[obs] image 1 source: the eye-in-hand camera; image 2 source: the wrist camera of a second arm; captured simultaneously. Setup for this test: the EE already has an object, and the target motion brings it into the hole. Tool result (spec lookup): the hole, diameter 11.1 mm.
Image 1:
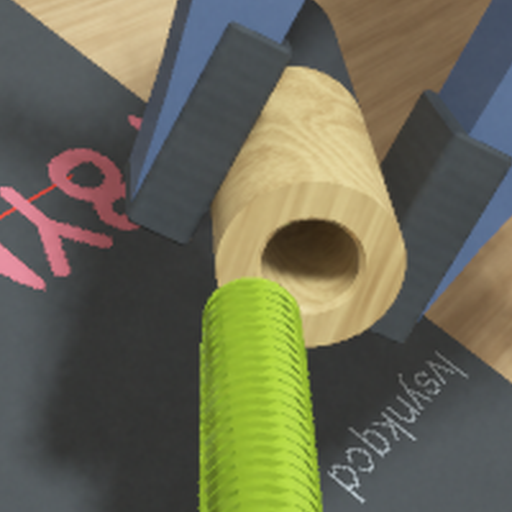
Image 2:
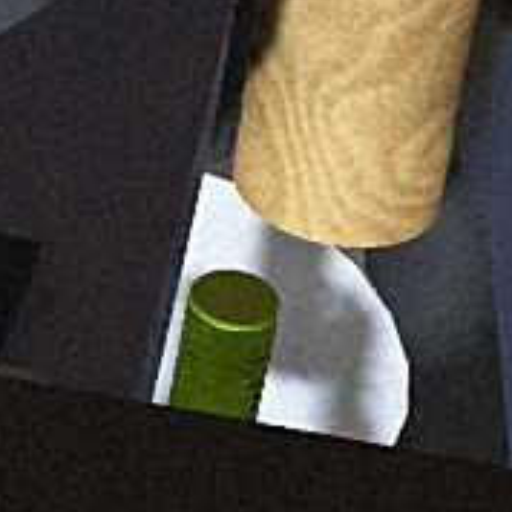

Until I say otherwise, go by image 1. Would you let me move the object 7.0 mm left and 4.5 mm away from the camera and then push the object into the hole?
No. That move goes the wrong way. Move the object 7.0 mm right and 4.5 mm away from the camera. Then push it straight in.
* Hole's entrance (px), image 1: (310, 266)
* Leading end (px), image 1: (251, 317)
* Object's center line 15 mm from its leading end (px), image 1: (255, 409)
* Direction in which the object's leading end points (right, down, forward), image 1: [0.02, -0.39, 0.92]
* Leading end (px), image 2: (235, 296)
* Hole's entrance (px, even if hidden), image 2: (336, 185)
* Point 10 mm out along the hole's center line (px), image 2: (321, 267)
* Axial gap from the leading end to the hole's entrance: 15.5 mm
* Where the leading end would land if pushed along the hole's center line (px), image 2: (255, 168)
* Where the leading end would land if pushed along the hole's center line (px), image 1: (242, 240)
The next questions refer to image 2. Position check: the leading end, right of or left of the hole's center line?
Left
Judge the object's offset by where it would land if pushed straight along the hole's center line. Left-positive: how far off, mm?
8.3 mm
